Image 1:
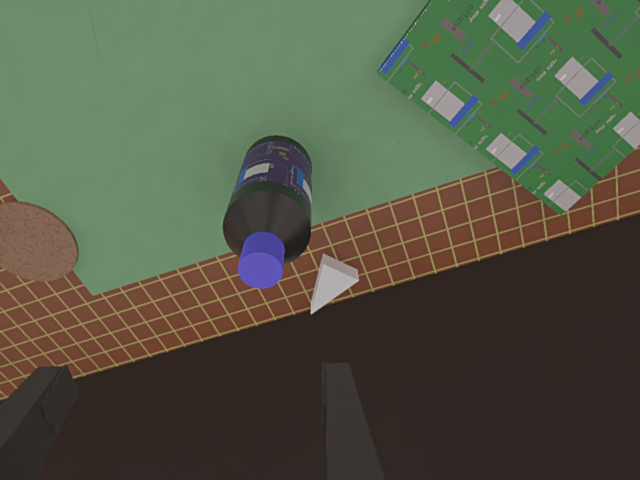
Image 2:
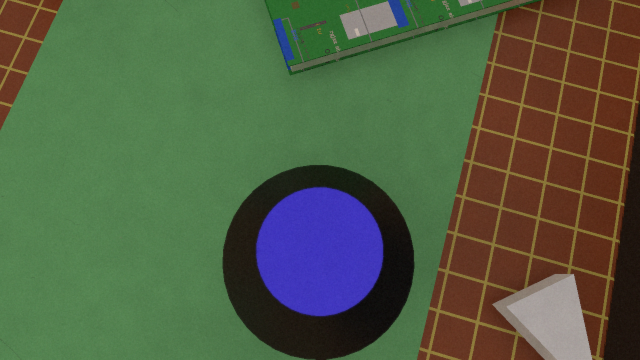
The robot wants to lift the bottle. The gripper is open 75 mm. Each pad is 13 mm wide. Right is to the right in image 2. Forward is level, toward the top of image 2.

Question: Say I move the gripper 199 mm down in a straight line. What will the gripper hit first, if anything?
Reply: Nothing
